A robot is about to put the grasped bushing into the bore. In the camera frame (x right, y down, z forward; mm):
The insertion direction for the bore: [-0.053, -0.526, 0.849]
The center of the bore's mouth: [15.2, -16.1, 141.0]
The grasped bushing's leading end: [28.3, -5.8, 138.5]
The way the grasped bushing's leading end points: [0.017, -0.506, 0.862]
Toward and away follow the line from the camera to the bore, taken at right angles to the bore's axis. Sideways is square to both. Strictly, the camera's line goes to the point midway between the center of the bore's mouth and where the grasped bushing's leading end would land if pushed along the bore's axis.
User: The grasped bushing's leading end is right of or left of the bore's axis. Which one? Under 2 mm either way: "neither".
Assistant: Right
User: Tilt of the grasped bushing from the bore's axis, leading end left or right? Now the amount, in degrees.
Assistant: Right, 3 degrees
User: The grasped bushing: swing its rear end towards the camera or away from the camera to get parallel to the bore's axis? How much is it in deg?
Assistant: Away, 3 degrees
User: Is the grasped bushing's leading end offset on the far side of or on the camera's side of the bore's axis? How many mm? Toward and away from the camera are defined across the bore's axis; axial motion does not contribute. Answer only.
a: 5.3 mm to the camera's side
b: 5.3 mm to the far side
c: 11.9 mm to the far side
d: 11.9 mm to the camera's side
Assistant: c
